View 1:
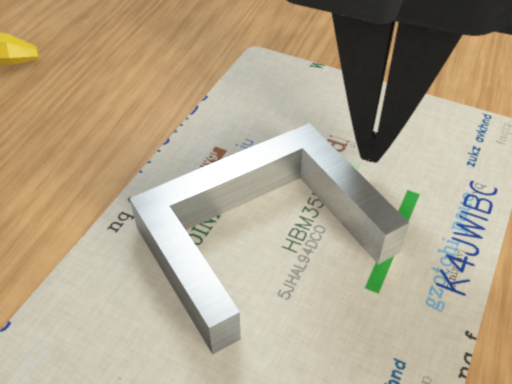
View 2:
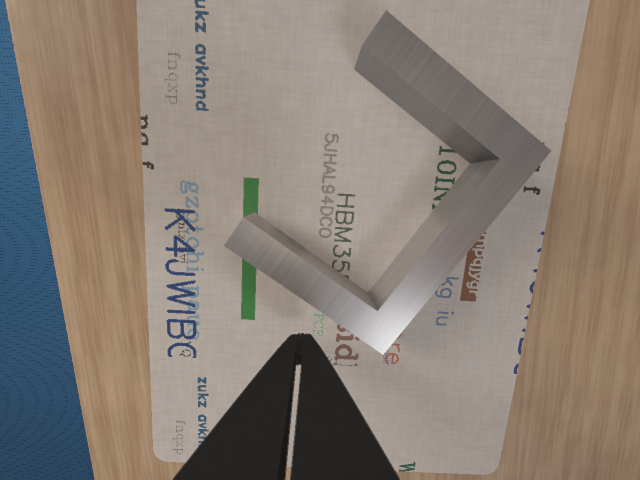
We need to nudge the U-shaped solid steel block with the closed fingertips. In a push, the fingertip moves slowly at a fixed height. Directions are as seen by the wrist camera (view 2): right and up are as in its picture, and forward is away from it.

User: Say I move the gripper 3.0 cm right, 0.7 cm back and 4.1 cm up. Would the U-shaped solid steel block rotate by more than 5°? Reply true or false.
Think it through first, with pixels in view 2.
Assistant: The push goes from (301, 338) to (360, 260).
In view 2, it goes mostly up.
The center of mass is at (397, 212).
The push's line passes through the center of mass.
Pushing up, through the center of mass, slides it with almost no turn.
Answer: false
